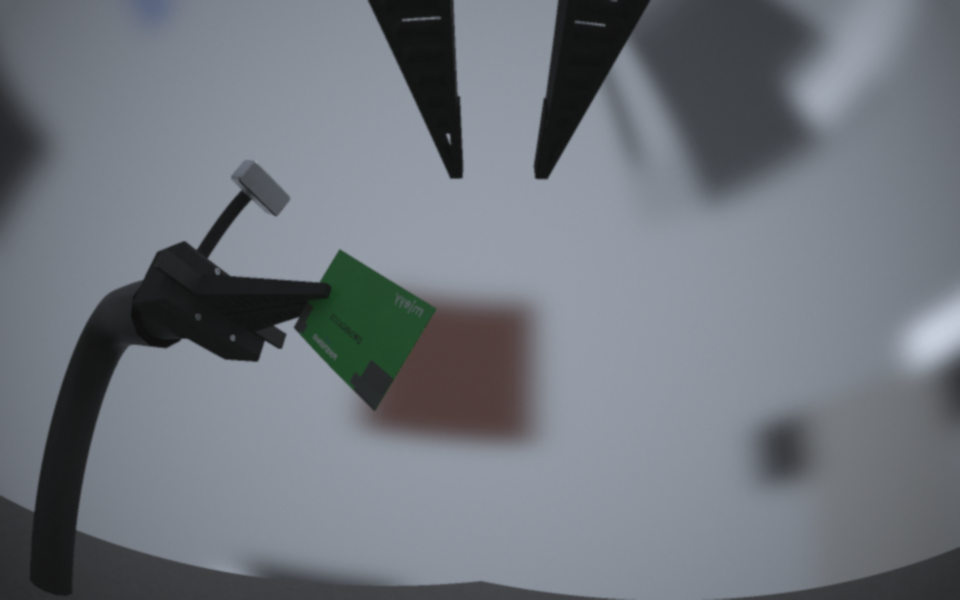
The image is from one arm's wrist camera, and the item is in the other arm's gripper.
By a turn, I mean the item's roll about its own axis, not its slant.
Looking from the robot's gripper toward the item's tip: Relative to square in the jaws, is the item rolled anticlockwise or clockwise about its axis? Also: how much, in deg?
10° clockwise
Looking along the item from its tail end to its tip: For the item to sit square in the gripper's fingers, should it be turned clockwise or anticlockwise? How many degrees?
10° anticlockwise
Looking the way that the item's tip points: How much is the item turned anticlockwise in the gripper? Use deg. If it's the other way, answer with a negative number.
-10
